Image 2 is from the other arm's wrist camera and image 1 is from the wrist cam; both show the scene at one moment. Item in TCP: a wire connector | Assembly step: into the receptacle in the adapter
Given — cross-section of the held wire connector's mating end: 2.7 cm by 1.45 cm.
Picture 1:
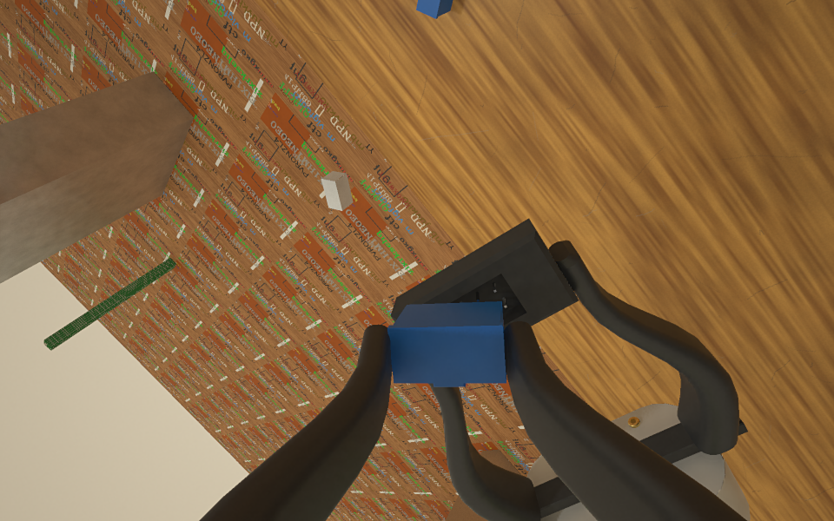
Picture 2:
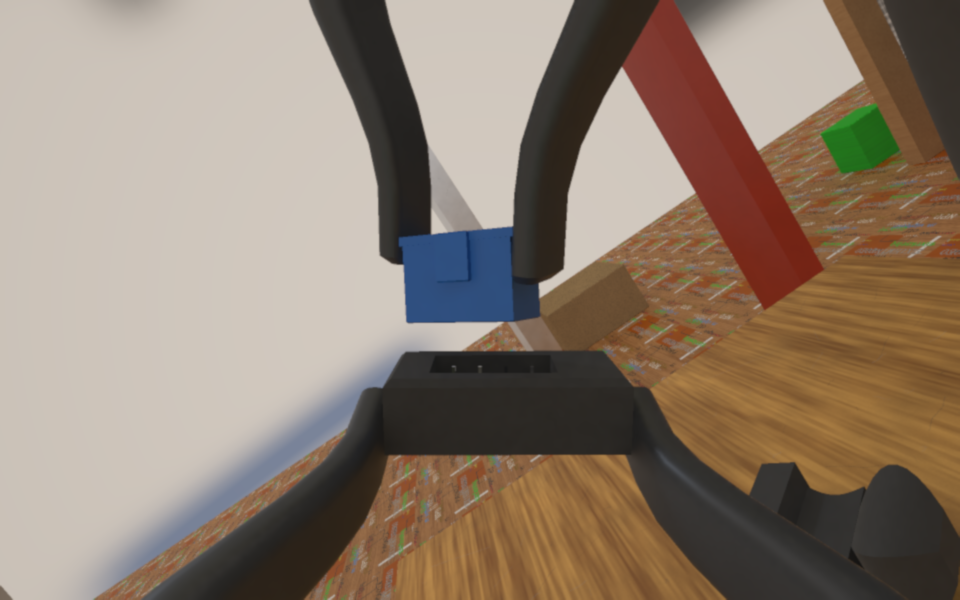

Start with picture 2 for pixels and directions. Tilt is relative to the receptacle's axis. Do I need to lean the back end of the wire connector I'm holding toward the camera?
Yes.
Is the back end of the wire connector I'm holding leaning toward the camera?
No.
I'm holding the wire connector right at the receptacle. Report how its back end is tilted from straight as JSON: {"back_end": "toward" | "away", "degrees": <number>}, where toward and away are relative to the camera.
{"back_end": "away", "degrees": 8}
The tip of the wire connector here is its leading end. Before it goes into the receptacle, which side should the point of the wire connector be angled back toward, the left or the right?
It should be angled back toward the left.
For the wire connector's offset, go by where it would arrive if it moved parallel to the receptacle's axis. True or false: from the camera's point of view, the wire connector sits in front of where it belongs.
False
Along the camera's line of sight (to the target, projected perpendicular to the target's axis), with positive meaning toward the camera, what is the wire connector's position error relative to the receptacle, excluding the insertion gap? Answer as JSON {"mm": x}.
{"mm": -4}
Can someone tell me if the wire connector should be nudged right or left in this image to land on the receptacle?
It should be nudged right.
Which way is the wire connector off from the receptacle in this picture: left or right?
left
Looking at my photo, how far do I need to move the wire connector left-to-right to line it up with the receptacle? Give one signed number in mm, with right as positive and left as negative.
+4 mm
